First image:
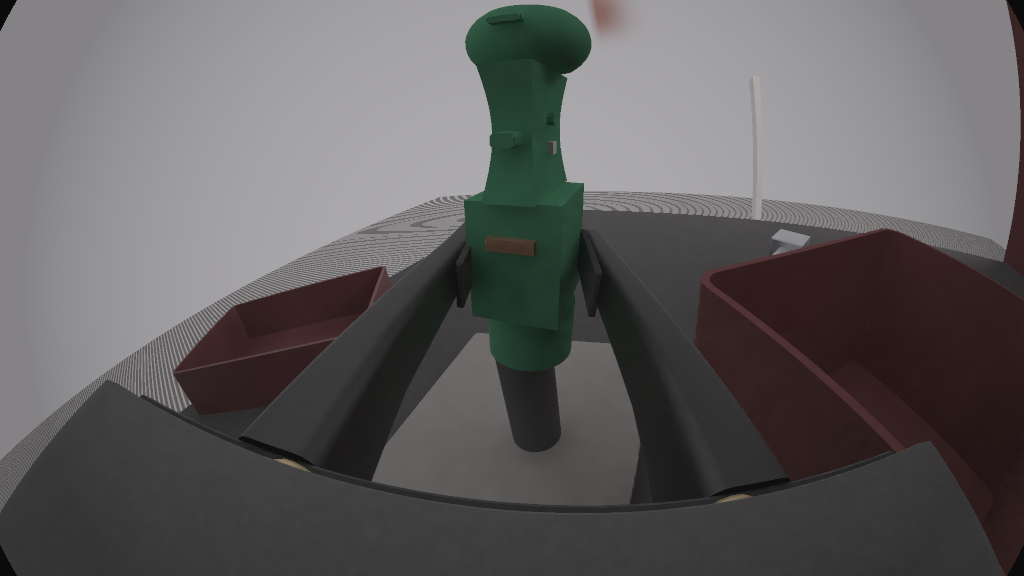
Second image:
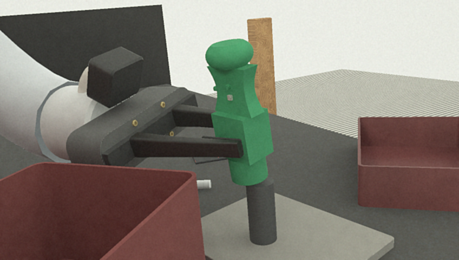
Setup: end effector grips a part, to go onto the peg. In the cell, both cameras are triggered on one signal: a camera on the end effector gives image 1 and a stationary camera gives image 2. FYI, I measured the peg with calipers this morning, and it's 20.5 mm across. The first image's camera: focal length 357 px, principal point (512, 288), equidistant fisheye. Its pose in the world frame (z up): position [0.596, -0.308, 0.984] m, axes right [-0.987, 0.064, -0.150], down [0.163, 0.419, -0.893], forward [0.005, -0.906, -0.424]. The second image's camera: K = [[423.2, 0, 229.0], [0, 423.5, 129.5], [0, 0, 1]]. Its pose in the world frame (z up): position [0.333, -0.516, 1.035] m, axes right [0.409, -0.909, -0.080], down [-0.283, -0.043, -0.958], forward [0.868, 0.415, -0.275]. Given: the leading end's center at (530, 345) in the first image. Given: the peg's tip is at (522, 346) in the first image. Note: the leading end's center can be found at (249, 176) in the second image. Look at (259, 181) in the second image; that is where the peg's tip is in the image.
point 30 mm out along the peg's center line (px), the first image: (509, 267)
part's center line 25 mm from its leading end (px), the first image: (530, 276)
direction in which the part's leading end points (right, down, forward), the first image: [0.02, 0.89, 0.45]
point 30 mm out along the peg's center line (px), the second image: (257, 141)
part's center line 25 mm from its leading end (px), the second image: (244, 145)
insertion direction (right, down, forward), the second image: [0.08, 0.96, 0.27]
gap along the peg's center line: 4.3 mm
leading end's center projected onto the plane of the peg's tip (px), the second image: (250, 181)
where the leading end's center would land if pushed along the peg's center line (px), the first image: (532, 356)
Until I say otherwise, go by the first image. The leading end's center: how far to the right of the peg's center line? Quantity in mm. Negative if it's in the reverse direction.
2.7
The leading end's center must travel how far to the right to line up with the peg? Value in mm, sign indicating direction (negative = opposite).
-2.7
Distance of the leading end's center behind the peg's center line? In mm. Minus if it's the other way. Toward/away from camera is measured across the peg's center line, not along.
-6.3
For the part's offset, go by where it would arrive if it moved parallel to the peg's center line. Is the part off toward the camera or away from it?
toward
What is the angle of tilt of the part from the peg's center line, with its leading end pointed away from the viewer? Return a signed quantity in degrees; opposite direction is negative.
2
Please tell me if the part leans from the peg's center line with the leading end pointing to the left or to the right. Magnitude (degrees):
7° left
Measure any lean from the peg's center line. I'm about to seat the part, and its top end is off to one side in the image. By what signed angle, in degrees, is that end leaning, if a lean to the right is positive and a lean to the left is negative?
7°
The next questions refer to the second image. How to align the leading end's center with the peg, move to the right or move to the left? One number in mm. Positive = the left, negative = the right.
-6.9
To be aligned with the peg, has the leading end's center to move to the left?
no
